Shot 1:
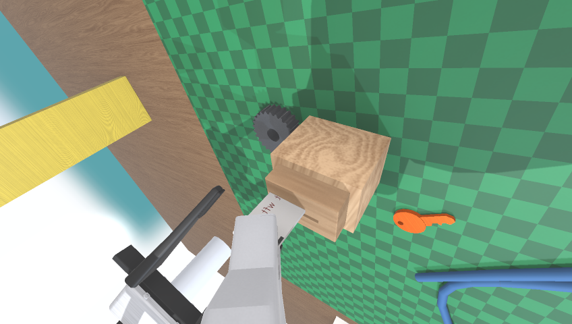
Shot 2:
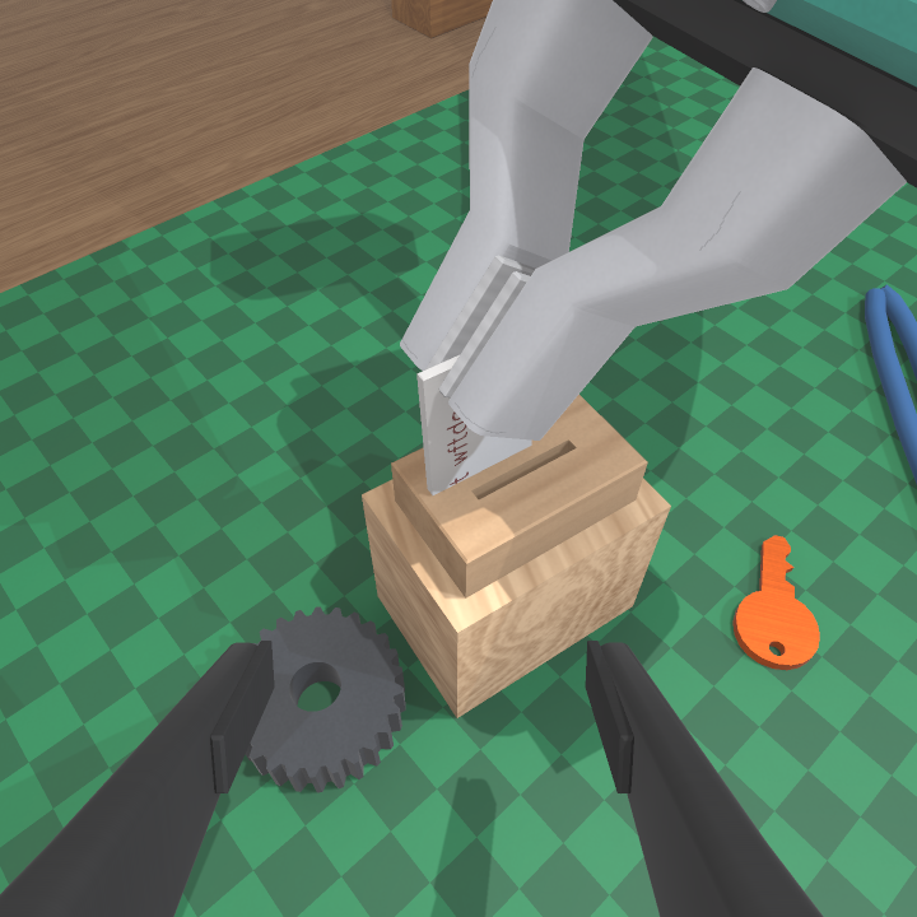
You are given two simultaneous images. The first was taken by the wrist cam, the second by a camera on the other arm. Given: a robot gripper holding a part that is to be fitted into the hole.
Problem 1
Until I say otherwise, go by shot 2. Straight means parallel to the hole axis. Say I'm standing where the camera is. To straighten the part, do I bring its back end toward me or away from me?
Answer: Toward

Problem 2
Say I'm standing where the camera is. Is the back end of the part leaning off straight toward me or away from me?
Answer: Away

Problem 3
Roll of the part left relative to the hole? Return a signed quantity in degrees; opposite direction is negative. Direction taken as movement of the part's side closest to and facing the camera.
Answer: 0.5

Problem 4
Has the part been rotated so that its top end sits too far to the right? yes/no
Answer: no

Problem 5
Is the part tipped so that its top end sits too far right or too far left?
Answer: left
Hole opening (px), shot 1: [299, 212]
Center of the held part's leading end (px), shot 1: [287, 201]
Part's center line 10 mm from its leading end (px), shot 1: [276, 213]
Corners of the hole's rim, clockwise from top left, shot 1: [281, 202], [318, 220], [318, 223], [281, 204]
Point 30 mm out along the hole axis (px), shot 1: [267, 255]
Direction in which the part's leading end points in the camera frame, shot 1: [0.58, -0.55, 0.60]
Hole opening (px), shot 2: [525, 468]
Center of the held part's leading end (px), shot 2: [480, 467]
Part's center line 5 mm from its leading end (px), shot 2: [480, 451]
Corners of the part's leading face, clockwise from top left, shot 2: [427, 489], [525, 439], [531, 446], [432, 496]
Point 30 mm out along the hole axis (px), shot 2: [537, 364]
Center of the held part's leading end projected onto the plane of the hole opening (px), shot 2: [480, 468]
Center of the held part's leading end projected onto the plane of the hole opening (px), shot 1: [287, 201]

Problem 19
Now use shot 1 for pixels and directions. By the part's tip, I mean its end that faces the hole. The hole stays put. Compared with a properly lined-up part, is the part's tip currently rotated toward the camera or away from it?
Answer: The tip is rotated 2.1° away from the camera.

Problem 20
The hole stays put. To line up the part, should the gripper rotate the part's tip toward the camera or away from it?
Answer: Rotate the tip 2.1° toward the camera.

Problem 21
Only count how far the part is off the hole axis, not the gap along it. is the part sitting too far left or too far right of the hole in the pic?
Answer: too far left

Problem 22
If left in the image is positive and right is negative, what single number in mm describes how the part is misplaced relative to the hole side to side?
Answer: +9.0 mm
